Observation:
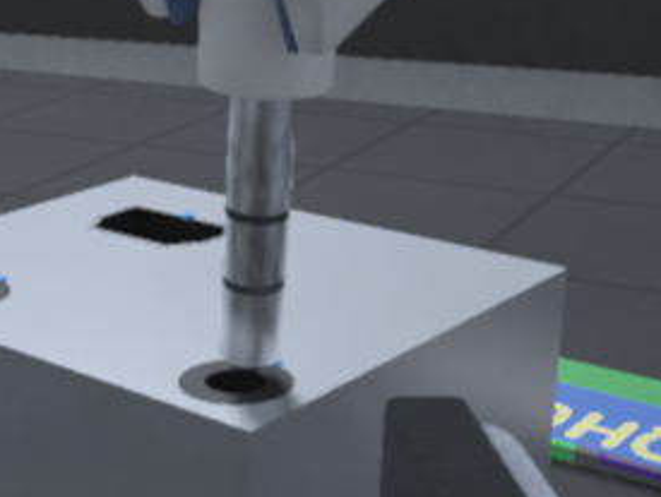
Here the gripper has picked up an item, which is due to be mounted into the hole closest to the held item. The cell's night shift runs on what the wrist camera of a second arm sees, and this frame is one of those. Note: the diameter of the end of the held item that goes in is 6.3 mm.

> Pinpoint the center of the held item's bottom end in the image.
(248, 361)
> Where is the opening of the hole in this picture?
(236, 381)
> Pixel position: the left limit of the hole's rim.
(203, 381)
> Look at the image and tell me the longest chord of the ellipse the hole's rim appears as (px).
65 px
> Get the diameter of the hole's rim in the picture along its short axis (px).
25 px
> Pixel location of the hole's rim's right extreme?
(268, 381)
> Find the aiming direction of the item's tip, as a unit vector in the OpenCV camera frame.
[-0.02, 0.89, 0.46]
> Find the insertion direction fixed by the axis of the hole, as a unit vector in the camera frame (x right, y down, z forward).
[0.03, 0.93, 0.37]
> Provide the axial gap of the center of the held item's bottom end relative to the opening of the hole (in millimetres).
1.6 mm
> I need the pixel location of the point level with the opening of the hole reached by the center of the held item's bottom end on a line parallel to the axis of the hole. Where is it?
(248, 375)
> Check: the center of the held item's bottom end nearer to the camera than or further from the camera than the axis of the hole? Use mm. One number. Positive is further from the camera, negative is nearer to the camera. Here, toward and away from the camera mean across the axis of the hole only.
1.5
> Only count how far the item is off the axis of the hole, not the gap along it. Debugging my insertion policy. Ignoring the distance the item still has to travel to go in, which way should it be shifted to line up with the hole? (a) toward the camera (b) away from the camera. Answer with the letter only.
a
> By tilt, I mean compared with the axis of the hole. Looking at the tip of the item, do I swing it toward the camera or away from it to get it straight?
Toward
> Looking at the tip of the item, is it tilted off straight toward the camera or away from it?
Away
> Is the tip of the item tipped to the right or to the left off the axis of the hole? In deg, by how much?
Left, 3°
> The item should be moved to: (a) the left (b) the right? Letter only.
a
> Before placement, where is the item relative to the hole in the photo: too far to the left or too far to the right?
It's too far to the right.
